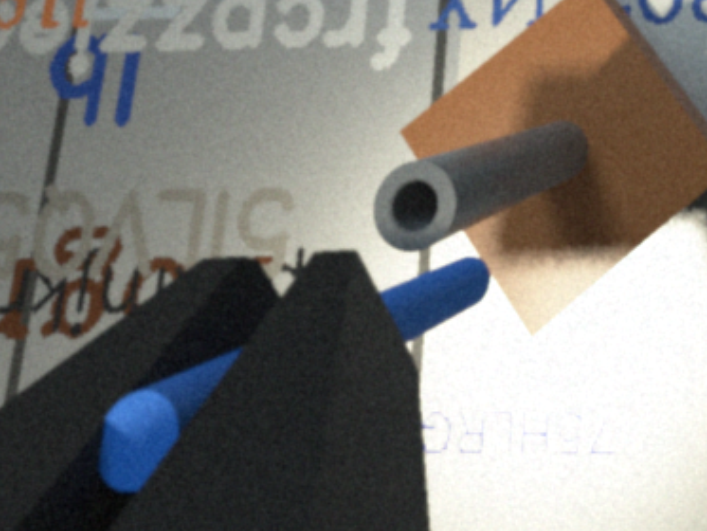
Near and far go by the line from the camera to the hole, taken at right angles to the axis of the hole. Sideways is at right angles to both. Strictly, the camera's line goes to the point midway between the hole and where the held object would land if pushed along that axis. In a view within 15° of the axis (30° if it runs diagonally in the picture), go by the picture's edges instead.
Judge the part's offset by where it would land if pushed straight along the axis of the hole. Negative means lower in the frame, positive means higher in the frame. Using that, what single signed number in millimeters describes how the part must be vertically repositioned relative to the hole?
+9.4 mm
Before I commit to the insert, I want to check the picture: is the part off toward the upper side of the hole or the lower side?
It's off toward the lower side in the picture.
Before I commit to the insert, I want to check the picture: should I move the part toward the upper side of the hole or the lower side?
Move it toward the upper side in the picture.
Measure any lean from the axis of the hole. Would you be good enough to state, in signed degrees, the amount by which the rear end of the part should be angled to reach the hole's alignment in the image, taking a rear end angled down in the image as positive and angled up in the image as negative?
+3°
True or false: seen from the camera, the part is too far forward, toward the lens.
True
